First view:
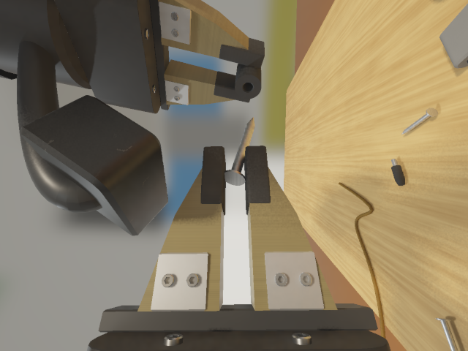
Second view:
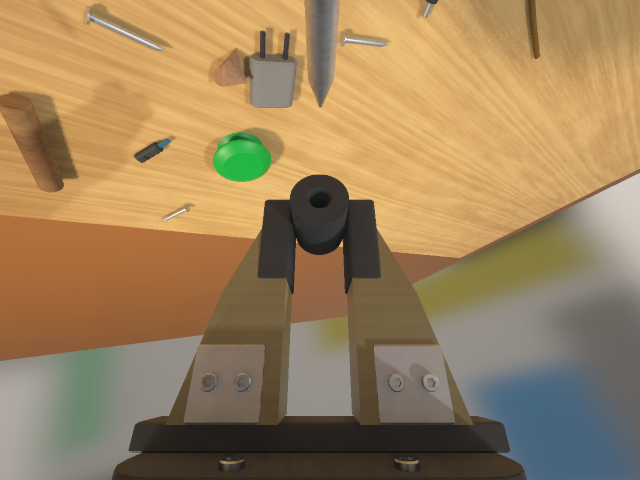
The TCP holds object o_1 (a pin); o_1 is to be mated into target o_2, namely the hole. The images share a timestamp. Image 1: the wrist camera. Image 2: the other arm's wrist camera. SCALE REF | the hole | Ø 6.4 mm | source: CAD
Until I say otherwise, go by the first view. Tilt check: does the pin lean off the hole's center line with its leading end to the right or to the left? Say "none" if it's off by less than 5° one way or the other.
right

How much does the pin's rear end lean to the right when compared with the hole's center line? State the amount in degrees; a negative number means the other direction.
-11
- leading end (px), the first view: [253, 117]
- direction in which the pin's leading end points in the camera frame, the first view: [0.26, -0.78, 0.57]

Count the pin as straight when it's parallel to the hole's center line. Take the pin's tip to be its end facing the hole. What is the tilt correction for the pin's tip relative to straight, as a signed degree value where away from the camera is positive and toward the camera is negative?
-2°

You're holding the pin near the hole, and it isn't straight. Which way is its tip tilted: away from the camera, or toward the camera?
away
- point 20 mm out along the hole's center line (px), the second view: [319, 147]
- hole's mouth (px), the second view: [319, 197]
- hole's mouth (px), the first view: [248, 87]
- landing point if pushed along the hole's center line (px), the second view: [320, 186]
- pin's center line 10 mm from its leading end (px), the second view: [321, 64]
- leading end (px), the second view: [320, 106]
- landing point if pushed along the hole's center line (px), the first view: [253, 89]

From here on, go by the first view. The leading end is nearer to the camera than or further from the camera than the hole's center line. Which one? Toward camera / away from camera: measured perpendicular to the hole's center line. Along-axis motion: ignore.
further

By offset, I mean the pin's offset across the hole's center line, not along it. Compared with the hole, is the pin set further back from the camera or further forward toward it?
Further back

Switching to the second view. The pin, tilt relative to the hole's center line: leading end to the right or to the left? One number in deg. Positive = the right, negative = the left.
0
